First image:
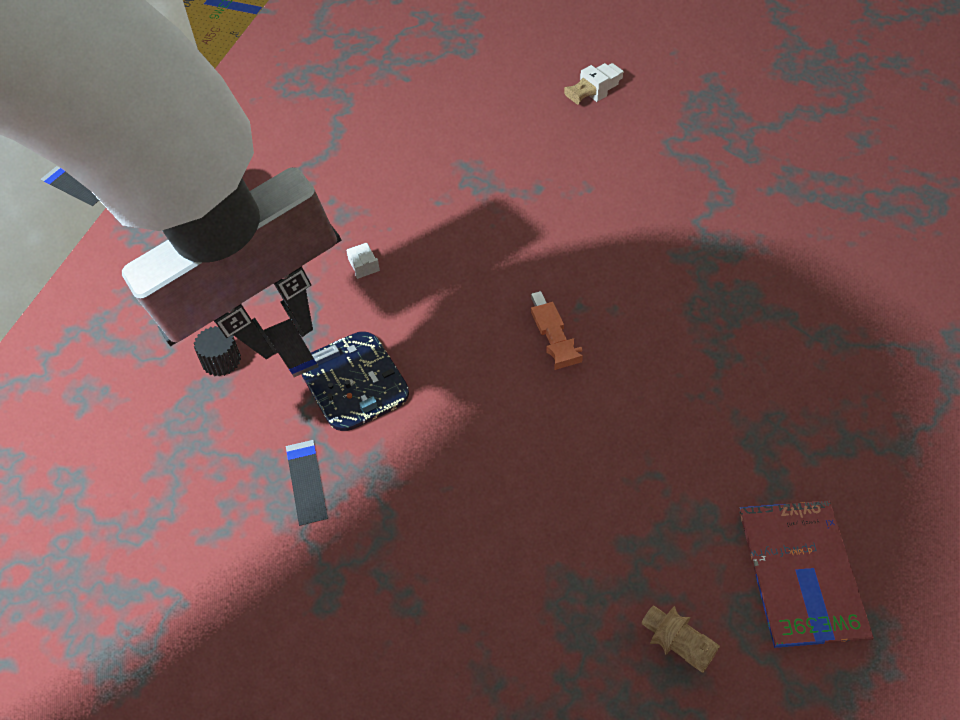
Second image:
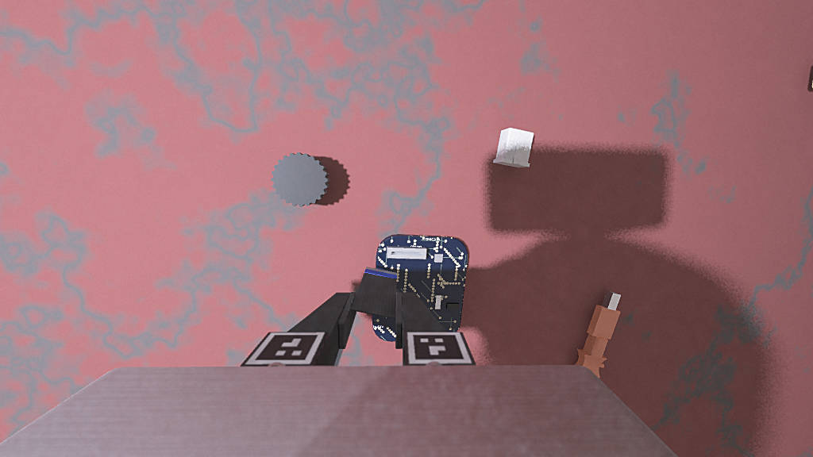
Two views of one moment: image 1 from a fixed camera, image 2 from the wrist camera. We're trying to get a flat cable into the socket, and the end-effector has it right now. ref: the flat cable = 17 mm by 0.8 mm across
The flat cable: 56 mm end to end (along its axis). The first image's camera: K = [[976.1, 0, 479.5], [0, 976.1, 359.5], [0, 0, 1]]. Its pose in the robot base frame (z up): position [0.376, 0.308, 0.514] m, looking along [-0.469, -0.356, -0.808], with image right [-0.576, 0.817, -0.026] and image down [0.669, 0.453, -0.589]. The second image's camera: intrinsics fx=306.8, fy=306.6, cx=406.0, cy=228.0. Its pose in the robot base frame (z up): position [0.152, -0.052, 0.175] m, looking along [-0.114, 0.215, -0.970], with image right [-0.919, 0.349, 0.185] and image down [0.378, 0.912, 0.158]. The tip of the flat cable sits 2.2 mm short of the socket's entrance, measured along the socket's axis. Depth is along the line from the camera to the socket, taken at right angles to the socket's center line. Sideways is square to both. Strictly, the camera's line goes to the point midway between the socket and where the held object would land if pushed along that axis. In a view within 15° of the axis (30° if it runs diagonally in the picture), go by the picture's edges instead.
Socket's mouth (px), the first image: (321, 354)
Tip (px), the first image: (306, 371)
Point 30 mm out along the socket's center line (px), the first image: (313, 325)
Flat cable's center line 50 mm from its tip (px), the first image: (280, 329)
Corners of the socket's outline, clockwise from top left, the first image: (308, 359), (333, 347), (334, 349), (309, 360)
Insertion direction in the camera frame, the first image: [0.03, 0.59, 0.81]
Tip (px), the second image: (381, 270)
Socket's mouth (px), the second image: (407, 253)
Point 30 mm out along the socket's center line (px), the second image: (419, 269)
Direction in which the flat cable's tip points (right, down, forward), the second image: [-0.03, -0.16, 0.99]
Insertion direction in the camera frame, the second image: [-0.19, -0.16, 0.97]
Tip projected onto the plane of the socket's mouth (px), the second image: (381, 269)
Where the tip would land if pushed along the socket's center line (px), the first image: (306, 373)
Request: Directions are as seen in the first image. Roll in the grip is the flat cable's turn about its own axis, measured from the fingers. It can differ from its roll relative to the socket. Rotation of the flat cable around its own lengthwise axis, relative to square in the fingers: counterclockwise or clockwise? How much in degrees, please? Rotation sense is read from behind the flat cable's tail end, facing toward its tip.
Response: Clockwise, 12°
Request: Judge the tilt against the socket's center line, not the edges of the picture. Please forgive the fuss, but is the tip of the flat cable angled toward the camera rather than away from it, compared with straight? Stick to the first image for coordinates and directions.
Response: No
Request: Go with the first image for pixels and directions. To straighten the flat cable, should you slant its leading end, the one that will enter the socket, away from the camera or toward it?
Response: toward
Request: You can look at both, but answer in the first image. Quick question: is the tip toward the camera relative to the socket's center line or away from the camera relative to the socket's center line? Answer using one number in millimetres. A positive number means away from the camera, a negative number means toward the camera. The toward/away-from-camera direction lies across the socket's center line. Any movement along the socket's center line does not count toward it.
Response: -12
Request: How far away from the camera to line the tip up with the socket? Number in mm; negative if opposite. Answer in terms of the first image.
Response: +12
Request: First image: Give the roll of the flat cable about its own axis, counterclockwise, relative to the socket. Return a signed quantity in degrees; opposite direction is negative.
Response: -8
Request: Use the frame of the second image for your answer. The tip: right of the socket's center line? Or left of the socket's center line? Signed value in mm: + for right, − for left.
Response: -17
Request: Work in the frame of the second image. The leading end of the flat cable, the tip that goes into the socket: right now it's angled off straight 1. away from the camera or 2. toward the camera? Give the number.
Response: 1
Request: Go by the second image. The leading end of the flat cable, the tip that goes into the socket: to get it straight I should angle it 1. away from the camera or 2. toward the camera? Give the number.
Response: 2
